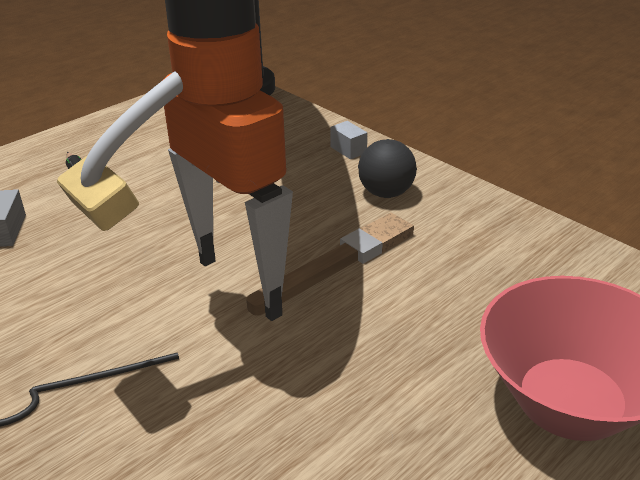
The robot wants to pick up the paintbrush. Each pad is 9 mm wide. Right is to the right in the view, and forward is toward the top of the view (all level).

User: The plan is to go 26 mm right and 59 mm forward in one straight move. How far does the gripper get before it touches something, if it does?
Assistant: All the way
